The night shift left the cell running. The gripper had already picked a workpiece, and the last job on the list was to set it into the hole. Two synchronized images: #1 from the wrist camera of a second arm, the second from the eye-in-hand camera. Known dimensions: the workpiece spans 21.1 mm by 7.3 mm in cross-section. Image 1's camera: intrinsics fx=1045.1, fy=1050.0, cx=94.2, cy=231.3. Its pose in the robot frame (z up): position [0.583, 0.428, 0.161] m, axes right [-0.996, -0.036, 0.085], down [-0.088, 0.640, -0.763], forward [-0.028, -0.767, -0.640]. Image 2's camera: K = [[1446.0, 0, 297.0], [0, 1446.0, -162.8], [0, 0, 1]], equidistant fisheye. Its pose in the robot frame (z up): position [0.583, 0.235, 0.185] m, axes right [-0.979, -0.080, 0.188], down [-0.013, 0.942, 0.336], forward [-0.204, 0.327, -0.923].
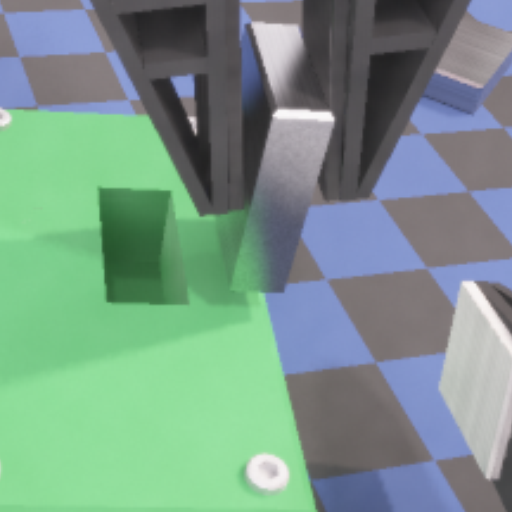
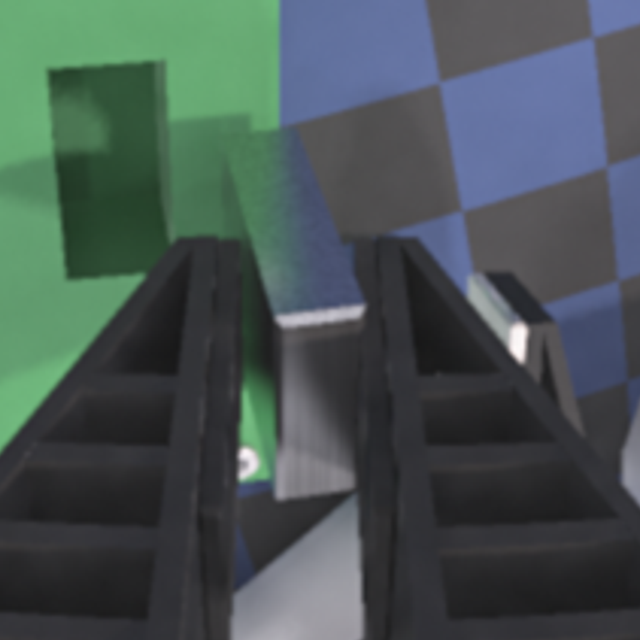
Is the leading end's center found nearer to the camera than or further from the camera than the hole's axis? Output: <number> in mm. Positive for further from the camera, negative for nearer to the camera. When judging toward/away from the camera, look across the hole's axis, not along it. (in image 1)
-0.5

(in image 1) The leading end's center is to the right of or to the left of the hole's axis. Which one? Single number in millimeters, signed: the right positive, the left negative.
14.3

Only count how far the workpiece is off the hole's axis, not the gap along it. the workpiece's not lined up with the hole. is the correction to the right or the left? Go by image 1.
to the left

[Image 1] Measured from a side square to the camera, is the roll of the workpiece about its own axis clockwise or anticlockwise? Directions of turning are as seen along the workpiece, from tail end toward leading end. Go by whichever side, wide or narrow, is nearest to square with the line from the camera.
anticlockwise
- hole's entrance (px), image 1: (141, 242)
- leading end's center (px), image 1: (243, 242)
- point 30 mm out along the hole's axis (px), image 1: (168, 61)
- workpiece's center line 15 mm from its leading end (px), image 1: (265, 156)
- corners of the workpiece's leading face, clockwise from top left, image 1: (213, 196), (253, 198), (277, 293), (232, 291)
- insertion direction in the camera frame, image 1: [-0.09, 0.76, 0.64]
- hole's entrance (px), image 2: (113, 175)
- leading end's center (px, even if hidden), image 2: (258, 217)
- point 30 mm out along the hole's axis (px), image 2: (143, 372)
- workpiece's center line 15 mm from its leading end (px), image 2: (287, 311)
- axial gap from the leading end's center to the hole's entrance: 4.0 mm
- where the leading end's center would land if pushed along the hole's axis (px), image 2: (251, 194)
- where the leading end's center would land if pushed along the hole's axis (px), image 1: (238, 264)

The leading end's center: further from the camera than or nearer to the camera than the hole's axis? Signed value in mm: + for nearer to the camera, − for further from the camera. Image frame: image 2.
-5.8
